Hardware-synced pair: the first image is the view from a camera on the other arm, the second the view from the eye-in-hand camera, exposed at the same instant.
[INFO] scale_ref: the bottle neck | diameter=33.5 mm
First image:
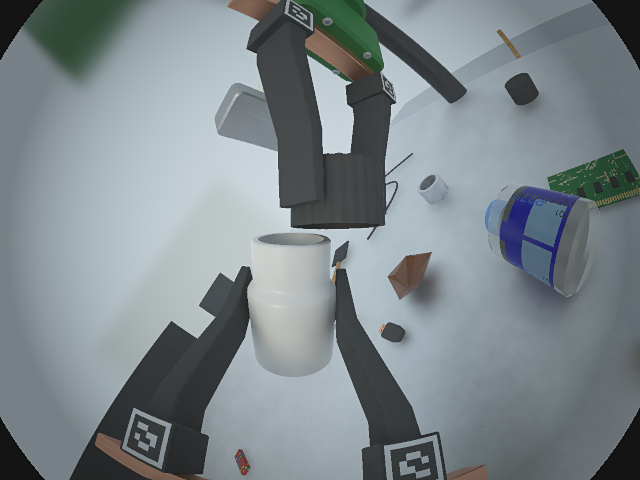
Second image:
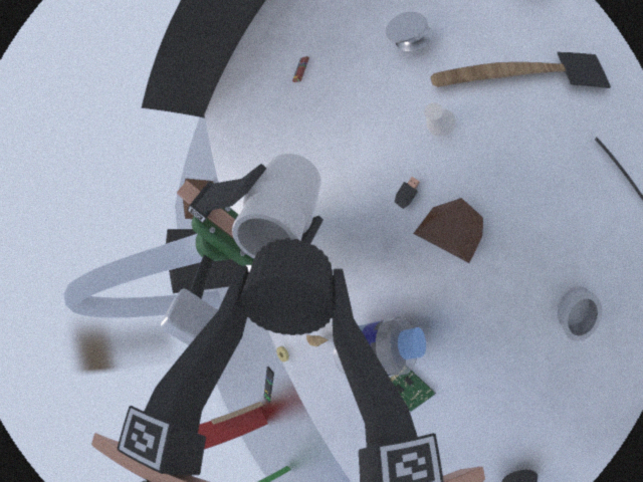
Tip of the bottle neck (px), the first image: (290, 238)
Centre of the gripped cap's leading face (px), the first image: (337, 226)
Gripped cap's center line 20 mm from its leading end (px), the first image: (336, 179)
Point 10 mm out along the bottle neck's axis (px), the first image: (290, 214)
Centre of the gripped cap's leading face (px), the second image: (292, 271)
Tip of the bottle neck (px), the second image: (264, 241)
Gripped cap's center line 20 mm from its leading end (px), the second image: (287, 302)
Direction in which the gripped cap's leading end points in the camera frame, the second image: [0.01, -0.57, 0.82]
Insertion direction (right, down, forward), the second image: [0.13, -0.69, 0.71]
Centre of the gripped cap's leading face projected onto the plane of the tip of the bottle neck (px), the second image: (294, 263)
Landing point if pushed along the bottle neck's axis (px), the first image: (337, 238)

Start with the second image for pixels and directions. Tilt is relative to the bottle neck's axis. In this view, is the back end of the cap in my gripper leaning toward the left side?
No

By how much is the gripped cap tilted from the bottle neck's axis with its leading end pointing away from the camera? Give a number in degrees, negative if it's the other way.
11

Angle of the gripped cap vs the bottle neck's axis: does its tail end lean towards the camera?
Yes

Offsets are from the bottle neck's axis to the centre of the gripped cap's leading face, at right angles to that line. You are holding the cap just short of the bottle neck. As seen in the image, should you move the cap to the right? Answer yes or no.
No

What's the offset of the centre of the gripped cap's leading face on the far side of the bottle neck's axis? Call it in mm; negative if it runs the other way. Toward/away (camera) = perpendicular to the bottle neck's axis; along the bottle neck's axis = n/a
8

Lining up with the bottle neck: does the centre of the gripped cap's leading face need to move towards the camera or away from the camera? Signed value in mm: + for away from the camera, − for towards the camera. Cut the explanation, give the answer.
-8
